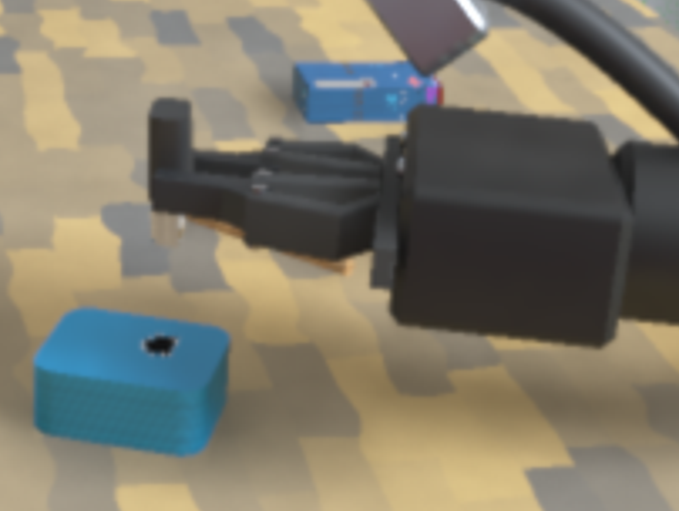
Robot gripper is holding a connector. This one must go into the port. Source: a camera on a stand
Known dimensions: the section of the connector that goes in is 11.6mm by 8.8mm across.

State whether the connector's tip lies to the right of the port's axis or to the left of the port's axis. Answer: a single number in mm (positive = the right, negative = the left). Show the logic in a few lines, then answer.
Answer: Tip at (170, 237), port at (162, 345)
Gap along the axis ≈ 36.8 mm
Pushed straight in, it lands at (166, 344)
Its miss has a component of 4.4 px to the right
Scale that way ≈ 3.21 px/mm
Offset = 4.4 / 3.21 = 1.4 mm
=> +1.4
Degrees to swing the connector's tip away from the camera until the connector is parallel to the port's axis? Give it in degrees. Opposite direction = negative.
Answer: -7
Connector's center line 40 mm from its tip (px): (169, 120)
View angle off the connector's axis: 59 degrees
